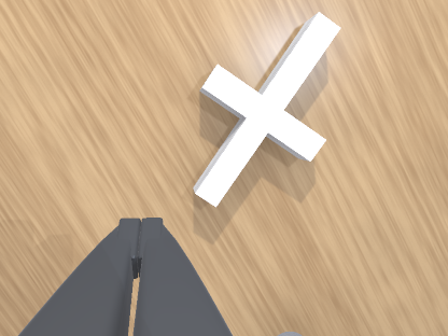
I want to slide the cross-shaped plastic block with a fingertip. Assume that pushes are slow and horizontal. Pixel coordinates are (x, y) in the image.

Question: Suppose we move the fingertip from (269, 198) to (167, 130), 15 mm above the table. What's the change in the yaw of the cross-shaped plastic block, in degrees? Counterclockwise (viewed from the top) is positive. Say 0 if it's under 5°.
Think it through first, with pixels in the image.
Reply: In the image, it goes mostly left.
The center of mass is at (260, 114).
The push's line passes below the center of mass.
Pushing left, below the center of mass, turns it clockwise.
Answer: -44
